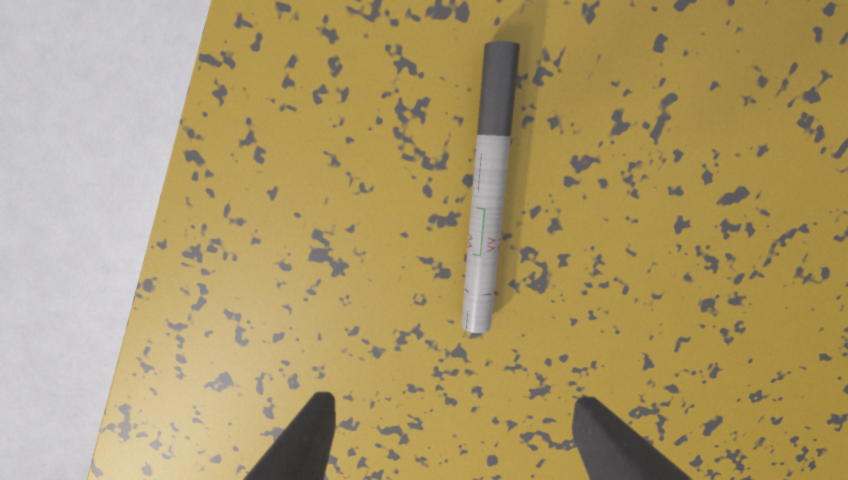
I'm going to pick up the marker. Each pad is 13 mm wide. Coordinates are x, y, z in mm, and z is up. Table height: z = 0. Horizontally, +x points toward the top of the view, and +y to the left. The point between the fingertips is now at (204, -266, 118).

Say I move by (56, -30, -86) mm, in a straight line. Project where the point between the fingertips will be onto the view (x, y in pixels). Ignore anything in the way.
(510, 168)

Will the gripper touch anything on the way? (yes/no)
no
